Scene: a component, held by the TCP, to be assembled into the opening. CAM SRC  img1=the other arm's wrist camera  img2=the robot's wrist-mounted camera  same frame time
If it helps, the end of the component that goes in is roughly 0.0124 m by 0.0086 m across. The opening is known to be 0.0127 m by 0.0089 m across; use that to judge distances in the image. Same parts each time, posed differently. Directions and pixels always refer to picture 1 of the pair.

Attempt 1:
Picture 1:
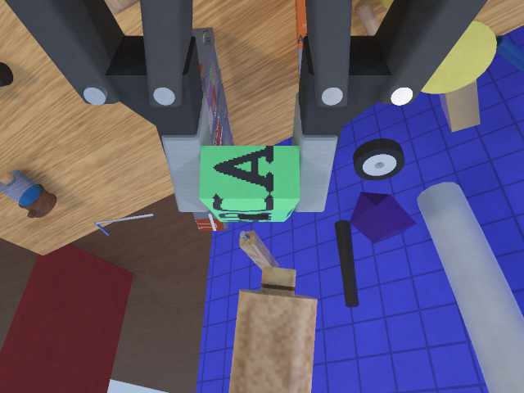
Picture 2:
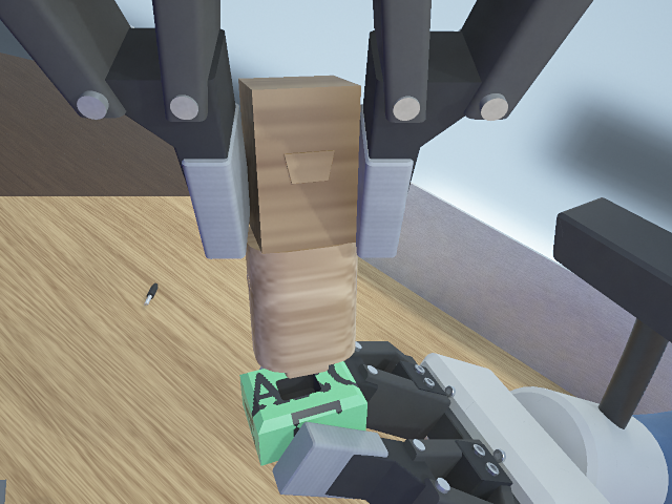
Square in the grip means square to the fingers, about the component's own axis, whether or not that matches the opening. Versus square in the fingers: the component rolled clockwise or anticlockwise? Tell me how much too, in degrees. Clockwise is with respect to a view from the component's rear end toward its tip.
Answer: anticlockwise, 15°

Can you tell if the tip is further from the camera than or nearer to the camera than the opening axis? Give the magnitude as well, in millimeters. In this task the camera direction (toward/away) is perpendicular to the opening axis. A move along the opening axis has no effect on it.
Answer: further, 0.3 mm

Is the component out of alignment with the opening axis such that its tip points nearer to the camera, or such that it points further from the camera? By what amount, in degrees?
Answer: further, 1°

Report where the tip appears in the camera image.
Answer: (278, 268)

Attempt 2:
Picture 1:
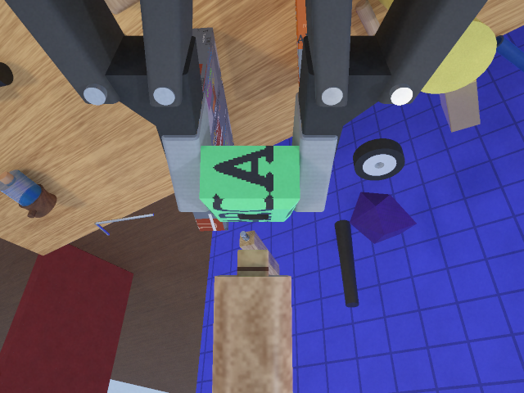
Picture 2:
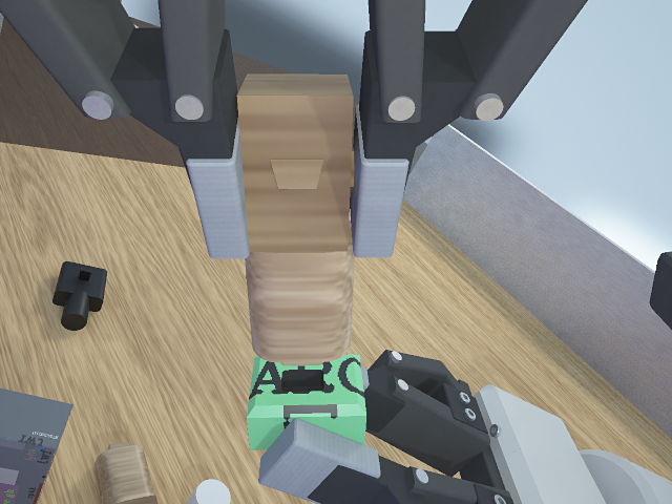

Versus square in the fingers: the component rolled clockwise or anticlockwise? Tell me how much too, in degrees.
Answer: 0°

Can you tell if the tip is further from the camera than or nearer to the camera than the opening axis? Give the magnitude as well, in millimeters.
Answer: 0.0 mm

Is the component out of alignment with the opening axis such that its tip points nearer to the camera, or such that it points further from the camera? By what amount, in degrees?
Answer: 0°

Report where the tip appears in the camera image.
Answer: (253, 250)

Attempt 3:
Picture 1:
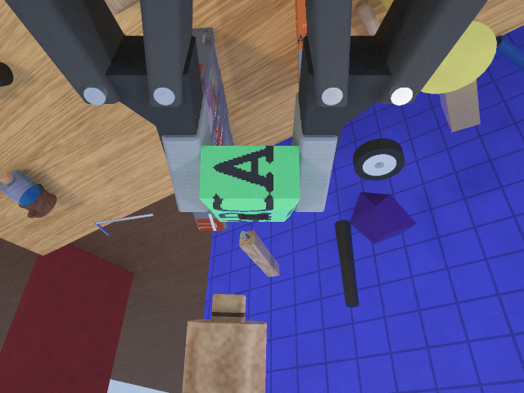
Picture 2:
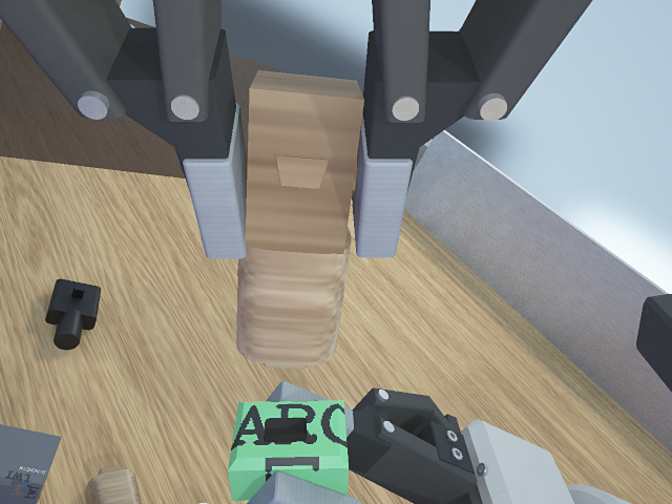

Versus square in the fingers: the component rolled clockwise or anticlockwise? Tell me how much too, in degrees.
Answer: 0°

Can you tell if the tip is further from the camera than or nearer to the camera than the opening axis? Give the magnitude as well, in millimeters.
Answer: nearer, 0.2 mm

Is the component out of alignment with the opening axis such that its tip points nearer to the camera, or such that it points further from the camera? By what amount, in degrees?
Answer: further, 5°

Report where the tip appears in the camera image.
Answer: (230, 294)

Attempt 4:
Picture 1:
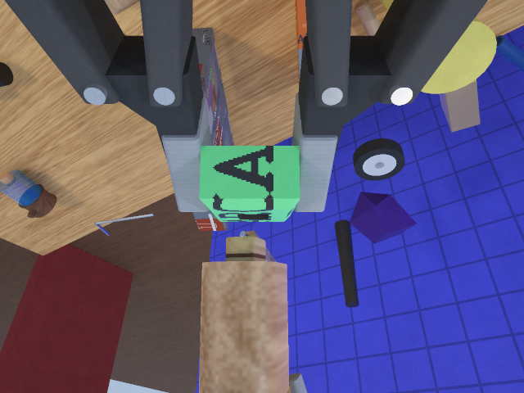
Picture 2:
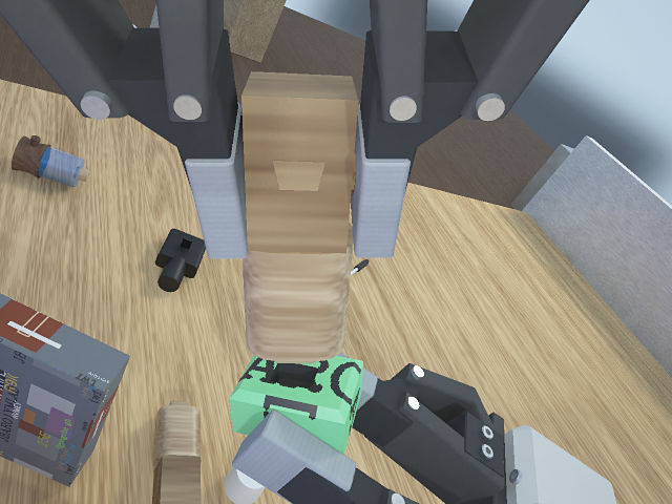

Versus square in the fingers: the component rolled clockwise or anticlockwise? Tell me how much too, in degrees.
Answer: 0°

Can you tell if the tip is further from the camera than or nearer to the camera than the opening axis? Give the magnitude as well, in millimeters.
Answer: further, 0.1 mm

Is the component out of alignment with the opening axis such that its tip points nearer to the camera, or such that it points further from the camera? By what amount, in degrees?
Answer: further, 2°

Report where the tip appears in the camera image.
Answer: (246, 238)

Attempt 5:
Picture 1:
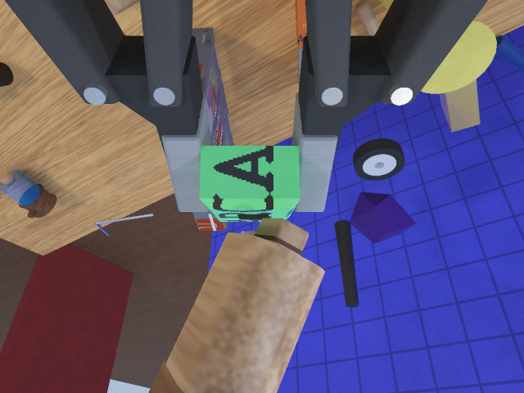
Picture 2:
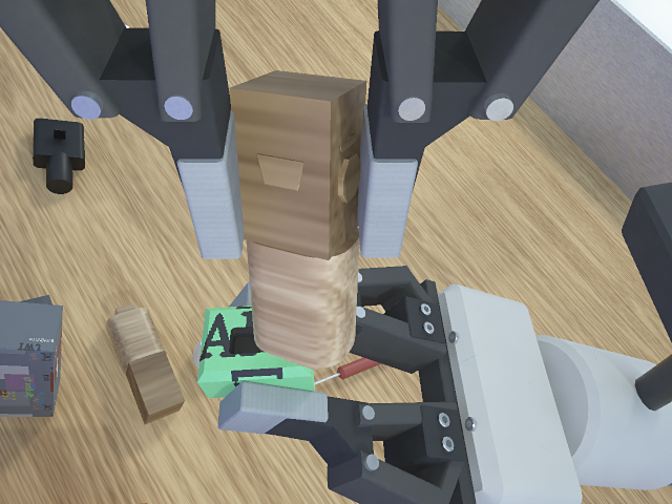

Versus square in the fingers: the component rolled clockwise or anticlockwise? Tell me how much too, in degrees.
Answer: clockwise, 26°

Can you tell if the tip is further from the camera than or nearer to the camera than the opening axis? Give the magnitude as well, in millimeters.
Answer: nearer, 16.8 mm

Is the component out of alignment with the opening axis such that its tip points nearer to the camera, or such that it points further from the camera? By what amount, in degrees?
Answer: further, 5°

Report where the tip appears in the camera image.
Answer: (285, 225)
